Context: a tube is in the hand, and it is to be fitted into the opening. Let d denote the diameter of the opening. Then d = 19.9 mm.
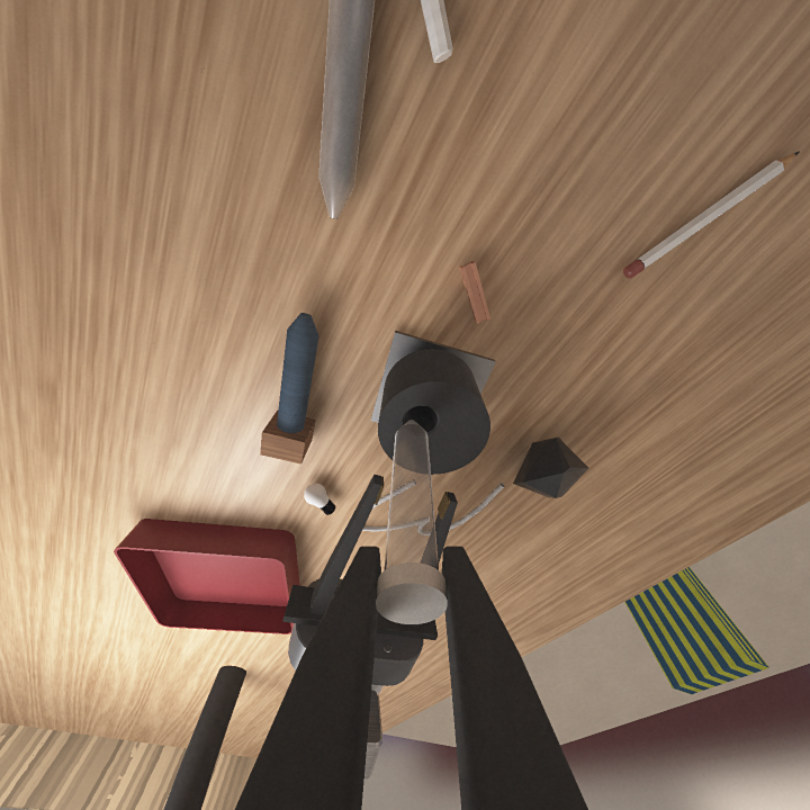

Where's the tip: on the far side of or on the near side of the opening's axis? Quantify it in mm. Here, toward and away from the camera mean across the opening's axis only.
0.1 mm to the far side
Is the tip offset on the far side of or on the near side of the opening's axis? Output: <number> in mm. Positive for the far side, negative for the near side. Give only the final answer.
0.1
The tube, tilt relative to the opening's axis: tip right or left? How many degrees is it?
0°
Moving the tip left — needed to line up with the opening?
no
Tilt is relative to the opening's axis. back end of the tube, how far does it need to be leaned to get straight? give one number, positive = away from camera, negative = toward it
+3°
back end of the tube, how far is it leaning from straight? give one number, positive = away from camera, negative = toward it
-3°
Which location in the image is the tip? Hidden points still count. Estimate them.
(411, 423)
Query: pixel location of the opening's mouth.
(421, 421)
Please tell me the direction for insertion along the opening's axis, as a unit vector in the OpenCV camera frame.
[0.00, -0.54, 0.84]
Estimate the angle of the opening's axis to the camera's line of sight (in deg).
33
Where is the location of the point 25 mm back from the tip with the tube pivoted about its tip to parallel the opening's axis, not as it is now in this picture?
(411, 449)
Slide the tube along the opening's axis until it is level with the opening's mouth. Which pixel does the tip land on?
(411, 421)
